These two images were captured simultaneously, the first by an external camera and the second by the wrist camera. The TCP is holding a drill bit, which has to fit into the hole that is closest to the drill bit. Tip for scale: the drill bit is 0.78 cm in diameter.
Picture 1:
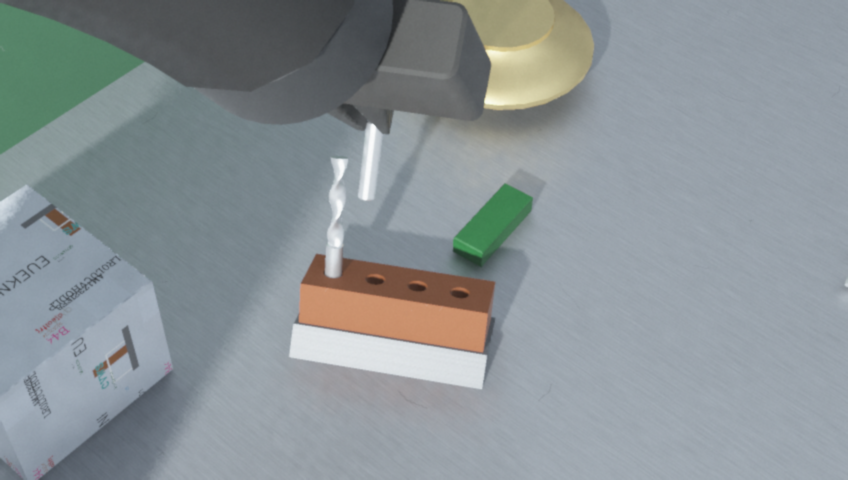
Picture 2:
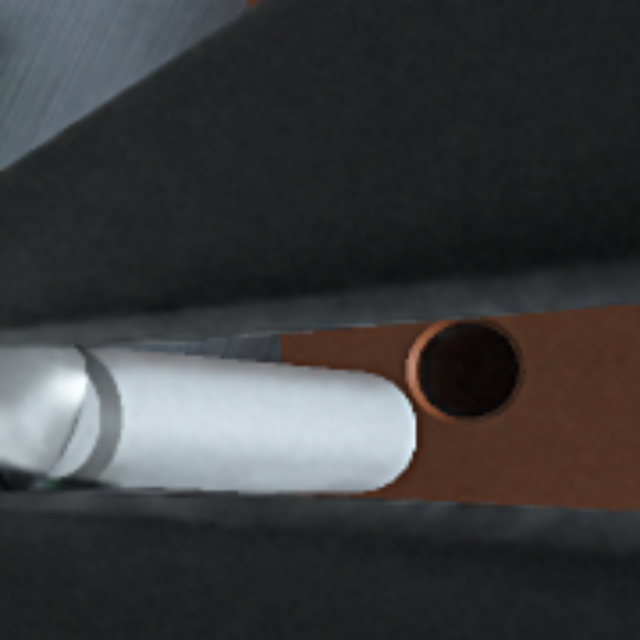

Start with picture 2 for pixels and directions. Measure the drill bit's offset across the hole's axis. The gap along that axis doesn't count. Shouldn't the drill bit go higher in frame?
Yes
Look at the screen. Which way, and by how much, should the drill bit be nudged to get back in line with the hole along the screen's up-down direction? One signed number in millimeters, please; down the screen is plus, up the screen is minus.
-6 mm
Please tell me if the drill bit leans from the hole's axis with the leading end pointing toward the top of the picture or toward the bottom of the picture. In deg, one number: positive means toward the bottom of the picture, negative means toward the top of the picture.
0
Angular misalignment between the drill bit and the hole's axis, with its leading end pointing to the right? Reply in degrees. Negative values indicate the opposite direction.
+12
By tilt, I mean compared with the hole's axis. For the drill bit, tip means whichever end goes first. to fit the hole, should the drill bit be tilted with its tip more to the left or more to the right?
left
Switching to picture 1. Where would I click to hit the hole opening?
(375,279)
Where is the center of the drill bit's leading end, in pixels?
(366,198)
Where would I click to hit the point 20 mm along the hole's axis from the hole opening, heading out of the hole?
(377,242)
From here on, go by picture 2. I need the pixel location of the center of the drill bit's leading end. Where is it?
(362,432)
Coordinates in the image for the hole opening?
(464,369)
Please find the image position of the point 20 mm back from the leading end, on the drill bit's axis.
(205,425)
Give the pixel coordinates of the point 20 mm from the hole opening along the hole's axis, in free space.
(413,355)
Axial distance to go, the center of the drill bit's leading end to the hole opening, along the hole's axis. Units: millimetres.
42 mm
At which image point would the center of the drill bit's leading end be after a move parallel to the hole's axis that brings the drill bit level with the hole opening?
(481,444)
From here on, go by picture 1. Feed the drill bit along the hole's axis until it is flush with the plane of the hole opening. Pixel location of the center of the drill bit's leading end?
(361,278)
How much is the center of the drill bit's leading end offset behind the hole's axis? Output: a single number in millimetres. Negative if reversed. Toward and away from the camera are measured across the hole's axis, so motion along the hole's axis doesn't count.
0
